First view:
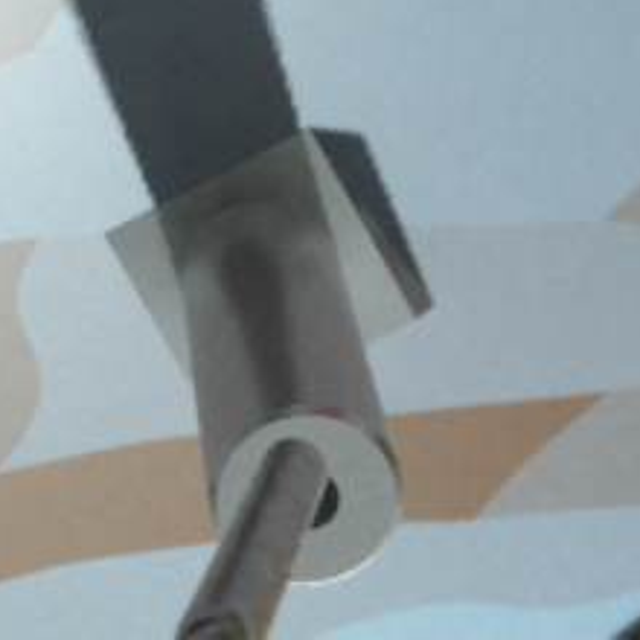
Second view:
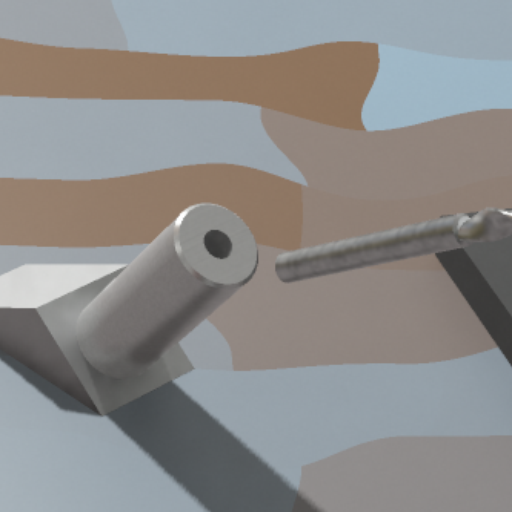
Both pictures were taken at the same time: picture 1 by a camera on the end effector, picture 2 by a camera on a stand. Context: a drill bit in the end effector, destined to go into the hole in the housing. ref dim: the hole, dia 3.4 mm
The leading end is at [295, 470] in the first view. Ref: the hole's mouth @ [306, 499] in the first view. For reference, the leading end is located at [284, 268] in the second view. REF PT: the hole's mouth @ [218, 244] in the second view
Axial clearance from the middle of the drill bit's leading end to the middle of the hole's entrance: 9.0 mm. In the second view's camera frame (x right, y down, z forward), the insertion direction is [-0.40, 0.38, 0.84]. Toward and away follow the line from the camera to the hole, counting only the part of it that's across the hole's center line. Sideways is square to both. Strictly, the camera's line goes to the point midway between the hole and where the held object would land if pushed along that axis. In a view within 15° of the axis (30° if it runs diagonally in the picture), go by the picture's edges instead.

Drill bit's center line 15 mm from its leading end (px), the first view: [248, 575]
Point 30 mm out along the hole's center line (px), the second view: [371, 101]
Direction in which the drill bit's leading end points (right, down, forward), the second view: [-0.61, 0.10, 0.79]
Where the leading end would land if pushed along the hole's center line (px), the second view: [240, 305]
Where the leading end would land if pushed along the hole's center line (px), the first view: [275, 373]

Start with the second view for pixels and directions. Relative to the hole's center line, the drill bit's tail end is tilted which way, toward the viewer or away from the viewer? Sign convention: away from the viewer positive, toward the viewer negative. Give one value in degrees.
0

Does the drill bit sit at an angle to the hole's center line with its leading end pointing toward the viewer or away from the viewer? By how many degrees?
0°

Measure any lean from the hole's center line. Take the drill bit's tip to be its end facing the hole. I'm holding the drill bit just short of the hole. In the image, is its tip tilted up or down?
Up

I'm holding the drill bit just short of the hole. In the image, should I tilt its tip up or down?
Down

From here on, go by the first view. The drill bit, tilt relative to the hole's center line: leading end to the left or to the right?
Right

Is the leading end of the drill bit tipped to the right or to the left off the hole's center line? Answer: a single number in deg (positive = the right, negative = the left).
10
